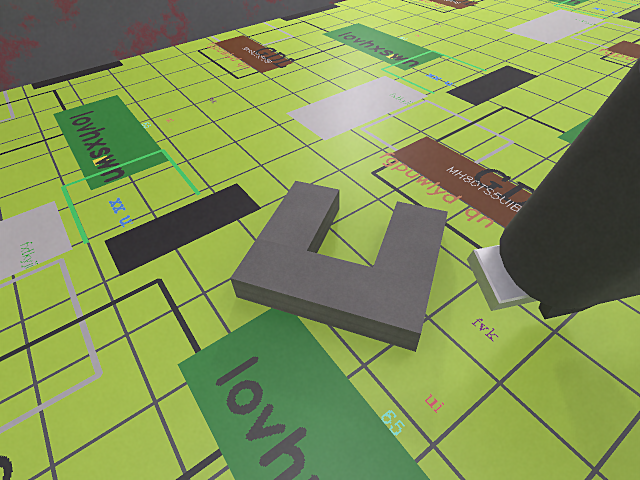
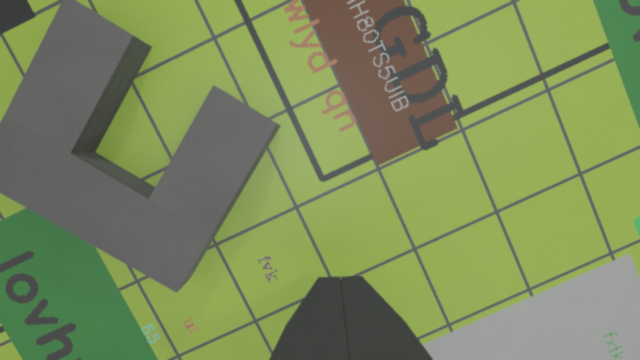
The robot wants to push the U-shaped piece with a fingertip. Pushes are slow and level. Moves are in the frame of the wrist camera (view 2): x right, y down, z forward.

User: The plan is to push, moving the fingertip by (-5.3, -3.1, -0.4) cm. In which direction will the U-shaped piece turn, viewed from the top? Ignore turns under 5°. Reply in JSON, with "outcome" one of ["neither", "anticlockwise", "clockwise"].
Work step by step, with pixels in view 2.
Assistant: The push goes from (340, 280) to (189, 196).
In view 2, it goes mostly left.
The center of mass is at (128, 159).
The push's line passes through the center of mass.
Pushing left, through the center of mass, slides it with almost no turn.
Answer: {"outcome": "neither"}
